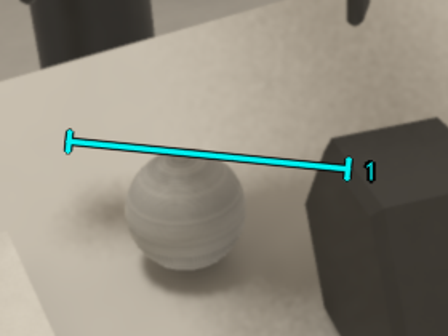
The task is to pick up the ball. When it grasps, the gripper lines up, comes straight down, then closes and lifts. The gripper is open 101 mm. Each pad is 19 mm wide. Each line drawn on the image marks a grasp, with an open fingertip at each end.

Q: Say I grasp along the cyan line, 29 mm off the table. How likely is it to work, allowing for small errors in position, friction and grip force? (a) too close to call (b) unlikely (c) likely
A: b
